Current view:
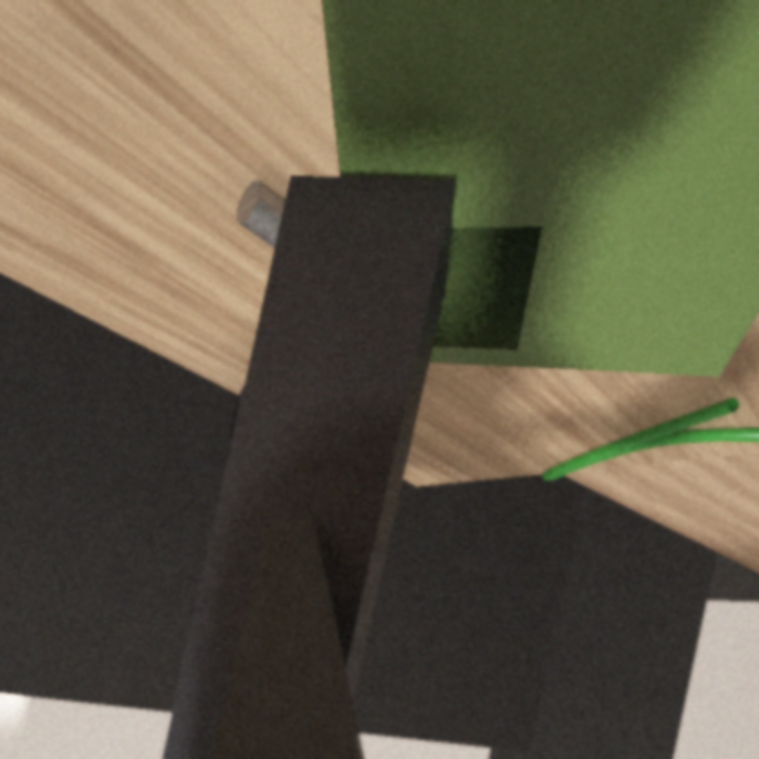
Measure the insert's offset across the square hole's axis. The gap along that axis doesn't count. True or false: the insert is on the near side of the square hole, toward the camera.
True

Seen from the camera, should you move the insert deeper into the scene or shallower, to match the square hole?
Deeper

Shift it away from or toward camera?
Away

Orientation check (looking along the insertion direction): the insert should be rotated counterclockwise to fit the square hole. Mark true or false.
True

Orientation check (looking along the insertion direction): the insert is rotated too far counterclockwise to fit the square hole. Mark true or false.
False

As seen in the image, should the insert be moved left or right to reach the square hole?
Right

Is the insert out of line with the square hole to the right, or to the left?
left

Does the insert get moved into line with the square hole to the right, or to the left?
right

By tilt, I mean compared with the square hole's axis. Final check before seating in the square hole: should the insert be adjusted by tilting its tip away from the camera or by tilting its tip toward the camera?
It should be adjusted by tilting its tip 15° away from the camera.

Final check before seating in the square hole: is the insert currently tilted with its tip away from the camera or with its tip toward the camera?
It is tilted with its tip 15° toward the camera.
